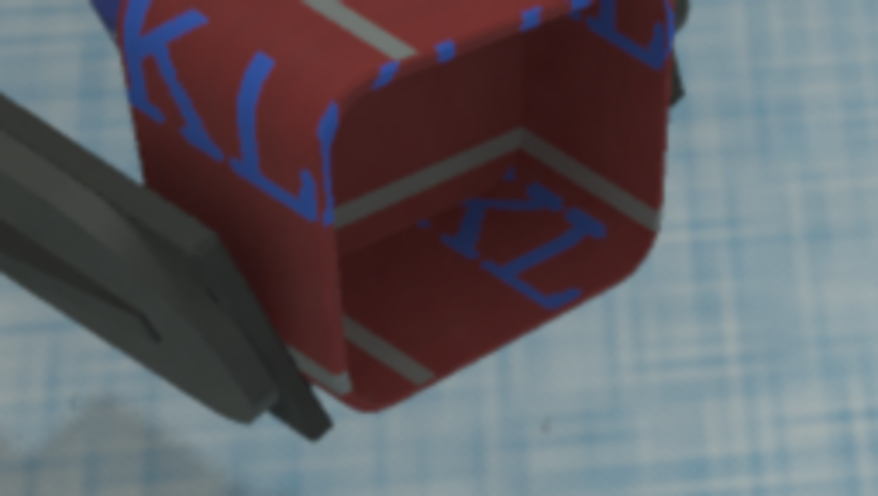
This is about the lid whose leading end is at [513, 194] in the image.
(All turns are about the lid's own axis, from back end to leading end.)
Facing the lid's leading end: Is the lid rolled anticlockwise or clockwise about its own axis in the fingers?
Clockwise
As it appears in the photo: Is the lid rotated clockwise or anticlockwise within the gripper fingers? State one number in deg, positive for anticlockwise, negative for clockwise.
-21
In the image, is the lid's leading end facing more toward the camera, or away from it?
Toward
